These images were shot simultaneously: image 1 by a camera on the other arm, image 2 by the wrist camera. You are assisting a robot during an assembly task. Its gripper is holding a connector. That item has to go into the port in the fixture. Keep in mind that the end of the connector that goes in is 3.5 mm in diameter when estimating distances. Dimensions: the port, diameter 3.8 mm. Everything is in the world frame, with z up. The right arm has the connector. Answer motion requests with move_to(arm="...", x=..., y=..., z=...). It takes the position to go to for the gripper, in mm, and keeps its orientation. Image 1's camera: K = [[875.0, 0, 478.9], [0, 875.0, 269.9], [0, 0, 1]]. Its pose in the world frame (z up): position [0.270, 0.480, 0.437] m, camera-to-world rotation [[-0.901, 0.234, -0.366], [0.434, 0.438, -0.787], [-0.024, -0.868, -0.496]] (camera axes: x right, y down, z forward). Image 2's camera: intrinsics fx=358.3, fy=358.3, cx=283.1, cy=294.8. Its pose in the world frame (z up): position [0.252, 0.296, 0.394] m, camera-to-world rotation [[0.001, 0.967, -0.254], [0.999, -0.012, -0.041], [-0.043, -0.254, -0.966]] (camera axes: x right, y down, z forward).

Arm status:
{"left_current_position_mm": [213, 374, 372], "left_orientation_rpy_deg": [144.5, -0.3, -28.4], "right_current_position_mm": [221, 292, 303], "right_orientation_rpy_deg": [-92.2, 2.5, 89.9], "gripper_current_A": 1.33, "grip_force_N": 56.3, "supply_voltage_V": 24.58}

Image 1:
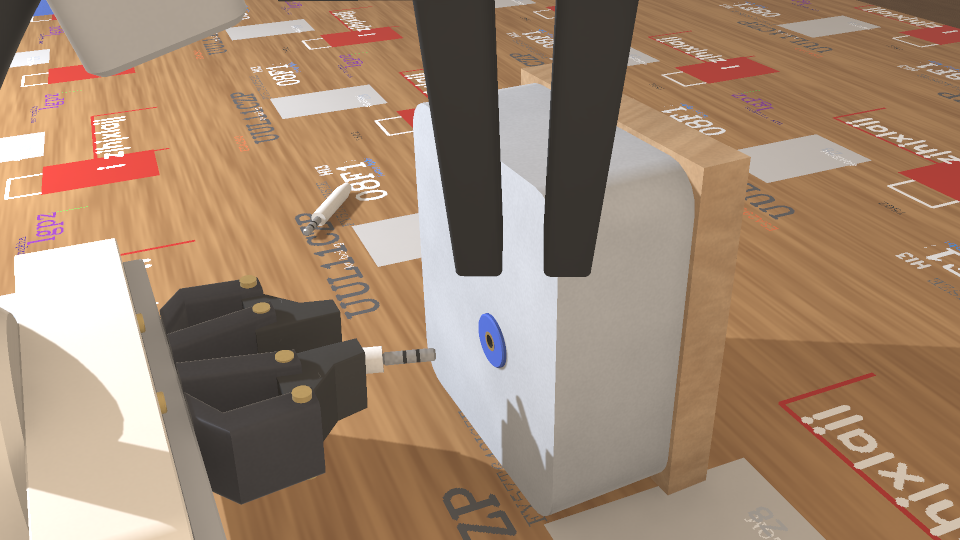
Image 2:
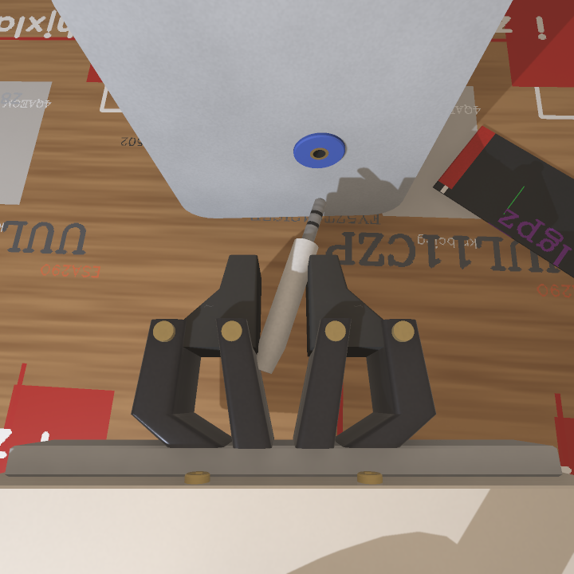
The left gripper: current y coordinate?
374
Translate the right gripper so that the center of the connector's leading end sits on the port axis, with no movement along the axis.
move_to(arm="right", x=221, y=292, z=302)
